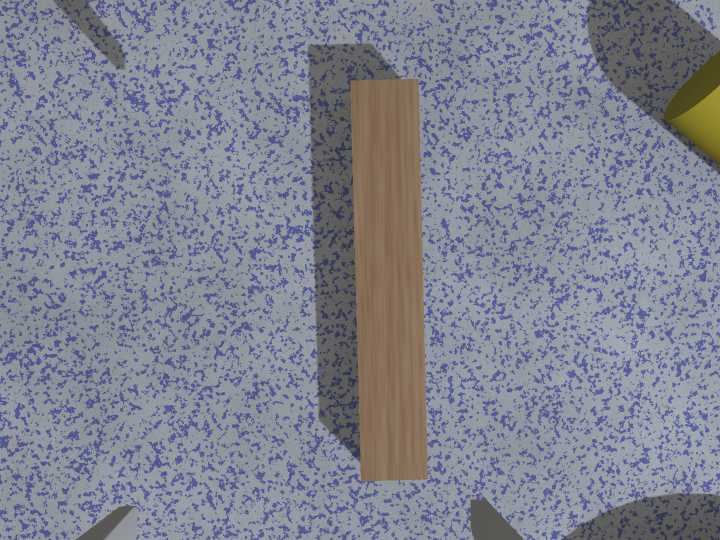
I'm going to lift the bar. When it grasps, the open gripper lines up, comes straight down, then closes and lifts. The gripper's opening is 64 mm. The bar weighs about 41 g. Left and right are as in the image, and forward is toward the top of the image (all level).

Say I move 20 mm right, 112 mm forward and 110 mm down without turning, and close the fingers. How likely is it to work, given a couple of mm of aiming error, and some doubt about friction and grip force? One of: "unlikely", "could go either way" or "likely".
likely

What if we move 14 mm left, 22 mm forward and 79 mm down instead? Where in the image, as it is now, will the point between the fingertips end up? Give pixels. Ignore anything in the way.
[282, 341]

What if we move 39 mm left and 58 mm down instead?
[188, 425]
